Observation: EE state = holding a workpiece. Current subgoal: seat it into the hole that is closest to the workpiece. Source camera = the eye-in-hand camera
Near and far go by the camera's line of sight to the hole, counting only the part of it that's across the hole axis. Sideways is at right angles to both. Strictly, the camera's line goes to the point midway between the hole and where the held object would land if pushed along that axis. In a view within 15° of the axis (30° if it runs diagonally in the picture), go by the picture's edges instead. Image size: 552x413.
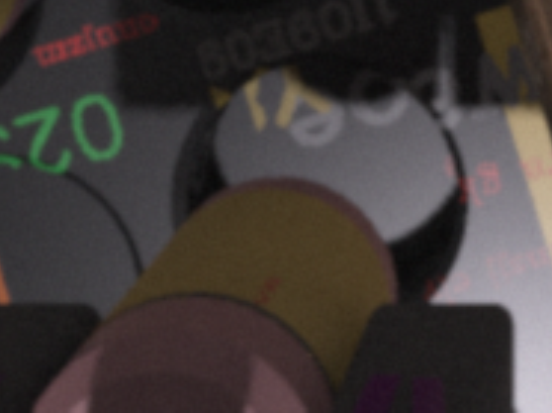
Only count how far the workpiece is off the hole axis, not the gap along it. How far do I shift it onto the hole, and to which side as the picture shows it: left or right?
1.1 mm to the left
